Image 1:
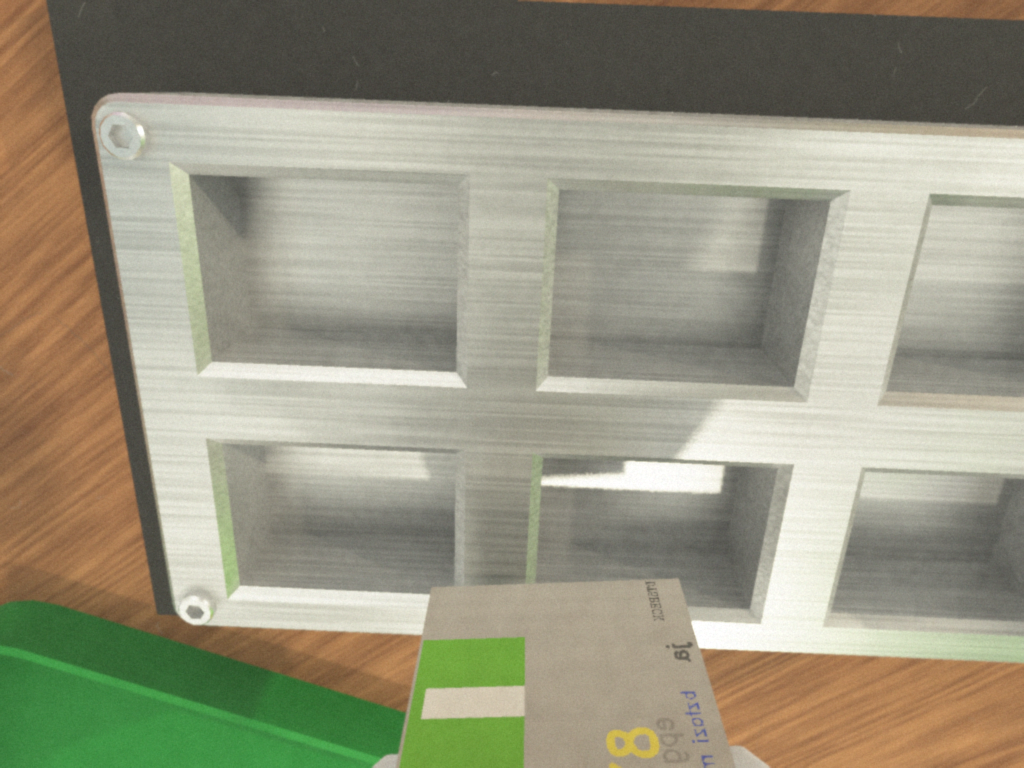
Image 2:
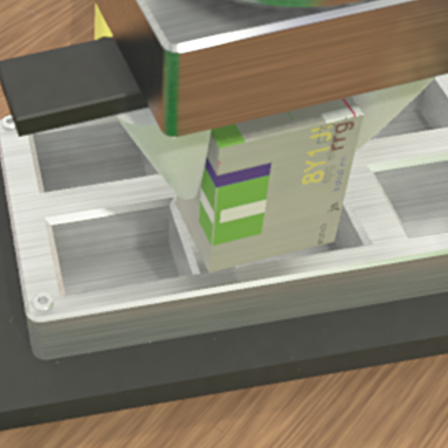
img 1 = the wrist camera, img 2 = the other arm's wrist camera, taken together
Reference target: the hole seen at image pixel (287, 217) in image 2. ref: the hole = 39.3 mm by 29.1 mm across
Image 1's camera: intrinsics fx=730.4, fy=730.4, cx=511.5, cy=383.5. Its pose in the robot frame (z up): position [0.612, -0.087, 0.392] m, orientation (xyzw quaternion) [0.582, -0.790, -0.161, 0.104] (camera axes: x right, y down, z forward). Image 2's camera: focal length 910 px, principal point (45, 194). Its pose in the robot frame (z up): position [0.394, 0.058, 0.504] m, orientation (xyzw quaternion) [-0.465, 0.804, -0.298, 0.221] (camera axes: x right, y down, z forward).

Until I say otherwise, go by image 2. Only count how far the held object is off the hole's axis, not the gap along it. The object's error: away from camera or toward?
Toward the camera.
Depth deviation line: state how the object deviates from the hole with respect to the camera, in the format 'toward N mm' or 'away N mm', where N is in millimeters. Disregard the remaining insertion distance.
toward 17.6 mm
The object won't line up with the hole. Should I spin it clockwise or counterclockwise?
Spin it 6° clockwise.
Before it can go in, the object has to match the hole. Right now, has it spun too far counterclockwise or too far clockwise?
counterclockwise
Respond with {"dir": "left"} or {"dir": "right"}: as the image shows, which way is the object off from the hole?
{"dir": "left"}
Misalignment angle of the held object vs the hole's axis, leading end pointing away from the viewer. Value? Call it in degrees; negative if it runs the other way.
0
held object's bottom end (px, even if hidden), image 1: (557, 651)
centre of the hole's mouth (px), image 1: (652, 542)
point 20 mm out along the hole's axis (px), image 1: (673, 621)
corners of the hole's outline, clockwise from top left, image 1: (543, 462), (781, 473), (752, 615), (534, 605)
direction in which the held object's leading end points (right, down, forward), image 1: [0.02, -0.38, 0.93]
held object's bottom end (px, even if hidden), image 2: (252, 223)
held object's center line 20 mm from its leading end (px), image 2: (258, 176)
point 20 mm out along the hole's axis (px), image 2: (294, 172)
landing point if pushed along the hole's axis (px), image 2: (248, 254)
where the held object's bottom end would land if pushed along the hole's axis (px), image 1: (554, 595)
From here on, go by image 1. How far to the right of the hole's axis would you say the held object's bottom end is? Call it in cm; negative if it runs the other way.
-1.83
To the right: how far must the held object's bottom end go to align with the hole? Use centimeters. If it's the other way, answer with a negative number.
+1.83
